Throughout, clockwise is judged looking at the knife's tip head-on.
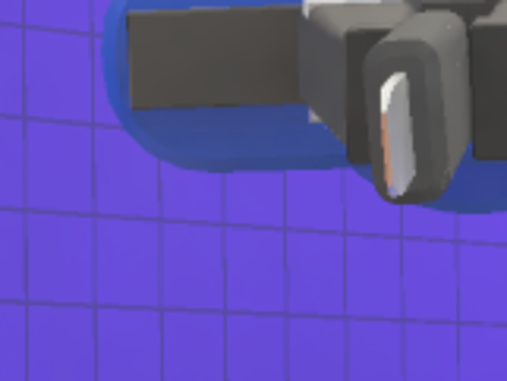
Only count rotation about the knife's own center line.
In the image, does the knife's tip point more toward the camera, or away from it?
Toward

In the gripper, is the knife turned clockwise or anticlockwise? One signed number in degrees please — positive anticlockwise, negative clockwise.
3
